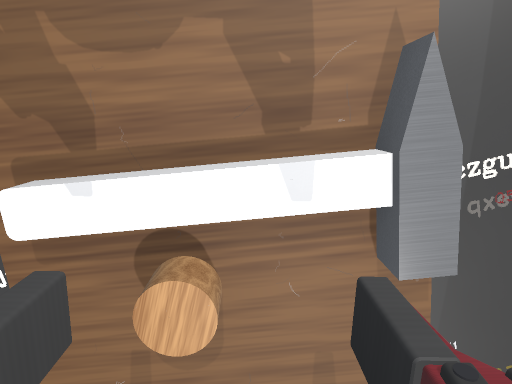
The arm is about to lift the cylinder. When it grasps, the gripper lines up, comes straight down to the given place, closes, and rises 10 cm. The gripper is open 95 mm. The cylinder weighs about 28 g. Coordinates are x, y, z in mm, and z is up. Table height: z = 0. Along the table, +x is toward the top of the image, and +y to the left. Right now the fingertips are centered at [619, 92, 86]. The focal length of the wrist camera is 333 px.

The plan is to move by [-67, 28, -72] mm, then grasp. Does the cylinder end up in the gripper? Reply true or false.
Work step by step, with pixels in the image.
Open fingertips: [100, 342] and [262, 344]
Their height above the table: 13 mm
Way in: clear.
The fingers overlap it by 18 mm from their tips.
They meet a corner or a slope.
That's too steep for friction to hold.
Answer: false

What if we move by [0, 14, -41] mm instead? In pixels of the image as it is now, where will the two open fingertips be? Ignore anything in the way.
[85, 258] and [295, 262]

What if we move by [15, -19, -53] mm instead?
[163, 217] and [360, 221]
